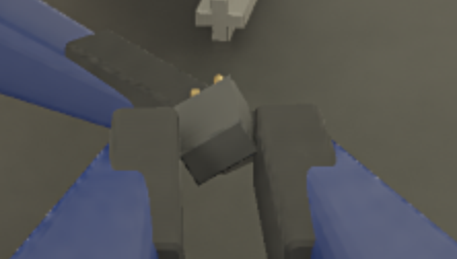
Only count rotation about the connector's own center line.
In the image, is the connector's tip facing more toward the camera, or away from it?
away
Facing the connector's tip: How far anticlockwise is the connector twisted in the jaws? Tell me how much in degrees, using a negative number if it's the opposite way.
-30
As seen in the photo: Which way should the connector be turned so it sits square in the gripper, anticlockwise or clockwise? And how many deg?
30 degrees clockwise
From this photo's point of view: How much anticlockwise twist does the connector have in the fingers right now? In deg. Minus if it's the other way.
30
